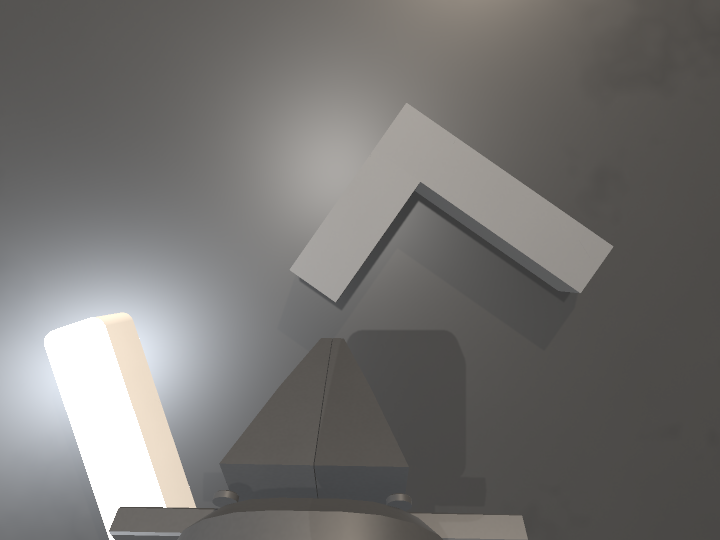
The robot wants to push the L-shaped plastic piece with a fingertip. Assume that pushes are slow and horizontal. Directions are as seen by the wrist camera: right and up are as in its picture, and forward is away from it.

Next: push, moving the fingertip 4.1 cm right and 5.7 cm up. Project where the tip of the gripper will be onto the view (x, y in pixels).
(462, 174)

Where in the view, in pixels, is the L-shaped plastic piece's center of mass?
(437, 211)

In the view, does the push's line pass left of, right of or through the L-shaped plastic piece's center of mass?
Through it

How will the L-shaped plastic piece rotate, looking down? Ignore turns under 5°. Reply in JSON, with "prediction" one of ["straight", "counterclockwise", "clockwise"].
{"prediction": "straight"}

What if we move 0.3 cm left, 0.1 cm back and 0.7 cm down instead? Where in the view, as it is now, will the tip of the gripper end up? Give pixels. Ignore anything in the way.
(322, 377)

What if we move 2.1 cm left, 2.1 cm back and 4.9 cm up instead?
(252, 189)
